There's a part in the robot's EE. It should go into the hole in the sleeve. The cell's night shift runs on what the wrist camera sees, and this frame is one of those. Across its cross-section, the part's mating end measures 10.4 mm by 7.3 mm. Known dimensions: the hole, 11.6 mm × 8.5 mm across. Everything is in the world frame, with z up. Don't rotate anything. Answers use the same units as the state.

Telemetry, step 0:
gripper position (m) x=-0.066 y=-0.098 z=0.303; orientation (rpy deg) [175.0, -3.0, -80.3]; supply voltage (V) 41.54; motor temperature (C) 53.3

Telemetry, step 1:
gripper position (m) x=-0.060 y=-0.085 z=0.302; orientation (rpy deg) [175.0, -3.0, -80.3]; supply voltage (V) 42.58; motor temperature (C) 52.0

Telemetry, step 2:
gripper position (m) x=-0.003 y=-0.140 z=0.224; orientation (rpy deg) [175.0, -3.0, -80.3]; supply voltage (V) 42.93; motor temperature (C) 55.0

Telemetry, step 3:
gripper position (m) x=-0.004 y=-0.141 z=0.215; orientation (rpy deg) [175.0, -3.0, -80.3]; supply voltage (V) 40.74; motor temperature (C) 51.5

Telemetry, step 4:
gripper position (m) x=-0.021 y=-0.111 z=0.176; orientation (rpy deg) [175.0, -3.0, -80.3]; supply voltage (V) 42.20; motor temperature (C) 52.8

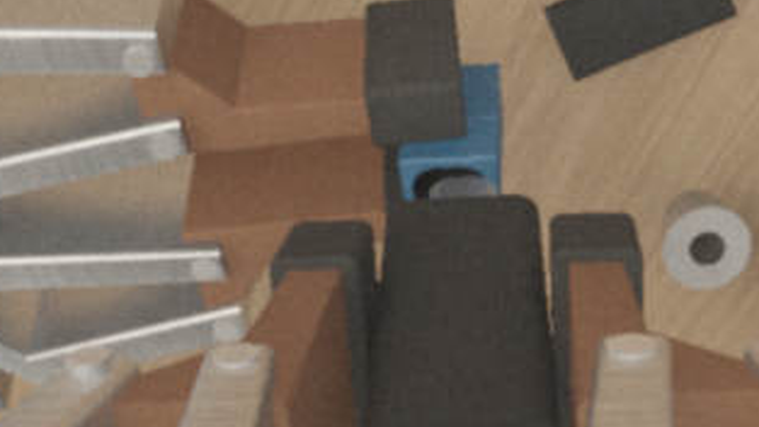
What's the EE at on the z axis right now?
0.176 m
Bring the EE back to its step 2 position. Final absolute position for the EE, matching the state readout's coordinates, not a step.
x=-0.003 y=-0.140 z=0.224
